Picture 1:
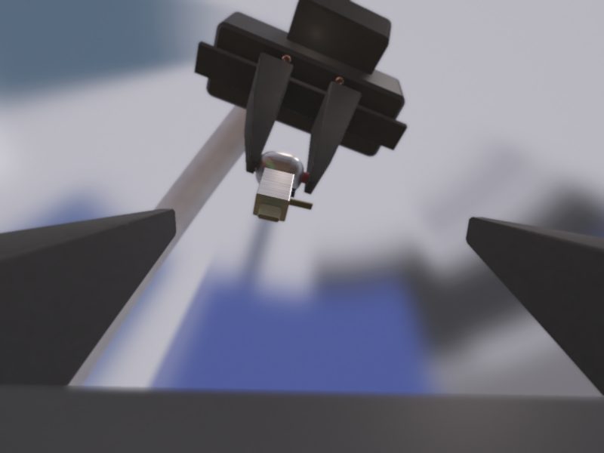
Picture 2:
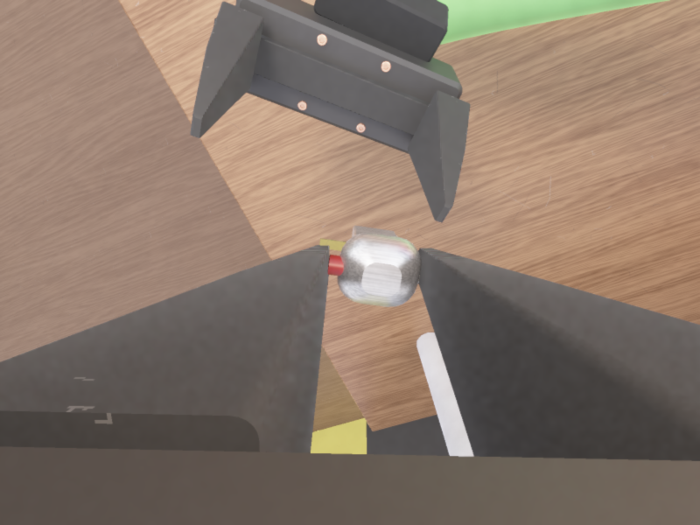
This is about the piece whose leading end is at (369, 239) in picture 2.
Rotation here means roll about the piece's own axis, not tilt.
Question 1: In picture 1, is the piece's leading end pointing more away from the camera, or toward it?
Toward
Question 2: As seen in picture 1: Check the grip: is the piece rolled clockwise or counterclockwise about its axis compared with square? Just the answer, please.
Counterclockwise
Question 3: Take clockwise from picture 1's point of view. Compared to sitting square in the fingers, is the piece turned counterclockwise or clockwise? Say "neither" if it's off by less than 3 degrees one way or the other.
Counterclockwise
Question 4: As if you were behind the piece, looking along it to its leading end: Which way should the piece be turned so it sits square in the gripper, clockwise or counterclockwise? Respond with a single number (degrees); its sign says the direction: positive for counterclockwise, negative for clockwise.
7
